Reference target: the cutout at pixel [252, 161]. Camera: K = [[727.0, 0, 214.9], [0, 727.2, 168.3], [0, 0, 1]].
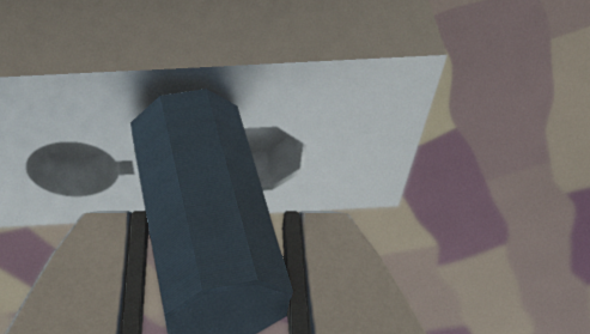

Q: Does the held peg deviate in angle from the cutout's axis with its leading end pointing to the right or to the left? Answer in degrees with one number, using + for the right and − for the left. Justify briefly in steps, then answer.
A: Leading end at [184, 126]
30 mm back along its center line: [228, 310]
If it were straight, that would be at [190, 314]
The difference has a component of 38.0 px to the right
At about 8.16 px/mm, that's 38.0 / 8.16 = 4.7 mm
Its back end leans asin(4.7 / 30) = 9° that way, so its leading end points to the left
Answer: -9
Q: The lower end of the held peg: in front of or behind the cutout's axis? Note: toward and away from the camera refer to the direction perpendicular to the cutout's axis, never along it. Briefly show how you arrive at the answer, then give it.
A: Leading end at [184, 126], cutout at [252, 161]
Gap along the axis ≈ 1.3 mm
Pushed straight in, it lands at [184, 119]
Its miss has a component of 46.3 px toward the viewer
Scale that way ≈ 4.08 px/mm
Offset = 46.3 / 4.08 = 11.3 mm
Answer: In front
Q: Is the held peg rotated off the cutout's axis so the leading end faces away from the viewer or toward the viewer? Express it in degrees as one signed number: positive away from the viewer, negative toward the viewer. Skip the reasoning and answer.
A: -1
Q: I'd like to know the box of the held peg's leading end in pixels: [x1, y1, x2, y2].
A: [133, 90, 233, 158]
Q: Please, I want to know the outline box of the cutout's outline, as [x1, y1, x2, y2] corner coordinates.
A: [202, 128, 303, 190]
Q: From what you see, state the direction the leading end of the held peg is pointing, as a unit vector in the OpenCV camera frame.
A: [-0.20, -0.79, 0.58]
